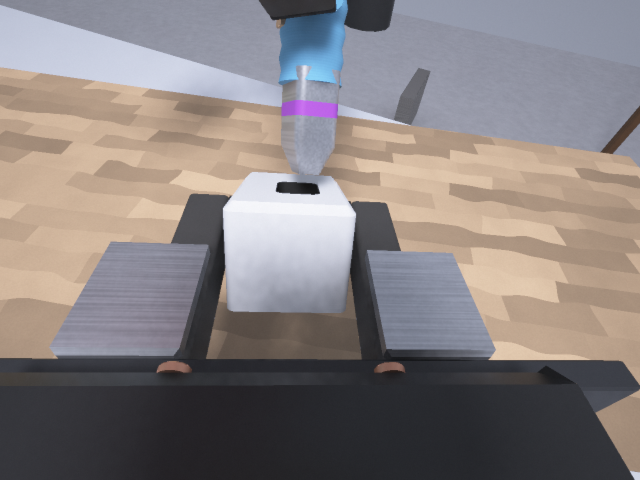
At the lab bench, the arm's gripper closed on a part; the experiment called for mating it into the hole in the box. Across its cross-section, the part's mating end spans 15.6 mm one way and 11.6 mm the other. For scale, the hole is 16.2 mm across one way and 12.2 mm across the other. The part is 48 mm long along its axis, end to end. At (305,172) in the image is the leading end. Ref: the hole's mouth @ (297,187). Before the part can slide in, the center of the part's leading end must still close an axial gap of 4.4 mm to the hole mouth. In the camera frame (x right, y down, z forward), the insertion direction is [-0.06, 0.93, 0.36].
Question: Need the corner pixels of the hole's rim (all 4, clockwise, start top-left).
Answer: (277,181), (317,183), (320,195), (274,193)
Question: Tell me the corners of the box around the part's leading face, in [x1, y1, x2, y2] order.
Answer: [290, 170, 320, 174]
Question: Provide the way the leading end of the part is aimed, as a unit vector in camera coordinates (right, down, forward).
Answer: [-0.06, 0.95, 0.31]
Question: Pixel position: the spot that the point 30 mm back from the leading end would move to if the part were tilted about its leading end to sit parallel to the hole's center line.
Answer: (311,52)
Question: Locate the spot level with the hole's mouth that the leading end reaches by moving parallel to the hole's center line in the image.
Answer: (304,188)
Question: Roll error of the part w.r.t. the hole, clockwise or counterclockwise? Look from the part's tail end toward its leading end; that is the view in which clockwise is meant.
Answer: counterclockwise
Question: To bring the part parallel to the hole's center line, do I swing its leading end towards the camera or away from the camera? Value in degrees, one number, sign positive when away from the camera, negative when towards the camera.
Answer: 3
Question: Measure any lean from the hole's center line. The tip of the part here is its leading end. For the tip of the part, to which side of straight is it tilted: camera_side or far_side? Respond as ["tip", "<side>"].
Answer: ["tip", "camera_side"]
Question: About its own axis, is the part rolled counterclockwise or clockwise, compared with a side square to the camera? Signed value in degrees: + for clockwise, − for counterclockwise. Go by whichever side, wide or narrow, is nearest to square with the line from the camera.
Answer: -20
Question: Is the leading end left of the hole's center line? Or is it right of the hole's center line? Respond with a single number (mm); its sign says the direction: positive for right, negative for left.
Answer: 2.0
